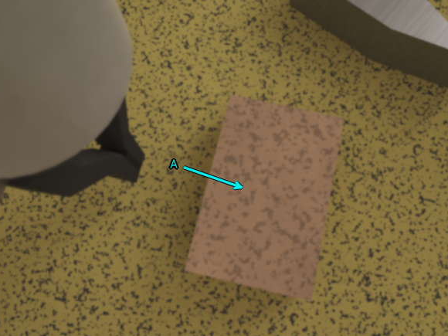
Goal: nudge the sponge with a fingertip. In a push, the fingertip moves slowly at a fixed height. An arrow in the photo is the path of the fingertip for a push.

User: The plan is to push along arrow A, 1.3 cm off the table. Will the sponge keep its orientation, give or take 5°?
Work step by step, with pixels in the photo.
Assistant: The push goes from [184, 167] to [241, 187].
In the photo, it goes mostly right.
The center of mass is at [266, 195].
The push's line passes through the center of mass.
Pushing right, through the center of mass, slides it with almost no turn.
Answer: Yes
